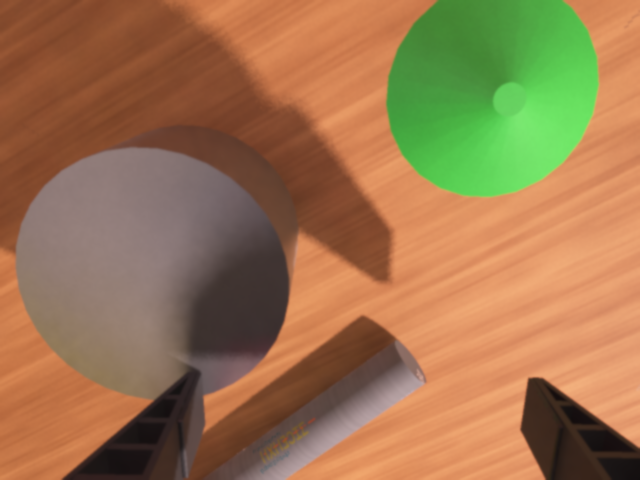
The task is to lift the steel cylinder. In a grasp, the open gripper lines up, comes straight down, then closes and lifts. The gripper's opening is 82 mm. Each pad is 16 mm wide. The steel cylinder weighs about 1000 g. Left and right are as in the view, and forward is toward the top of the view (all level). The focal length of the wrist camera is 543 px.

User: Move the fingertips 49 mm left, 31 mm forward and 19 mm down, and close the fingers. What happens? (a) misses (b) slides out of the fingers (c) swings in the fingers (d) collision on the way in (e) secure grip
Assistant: e
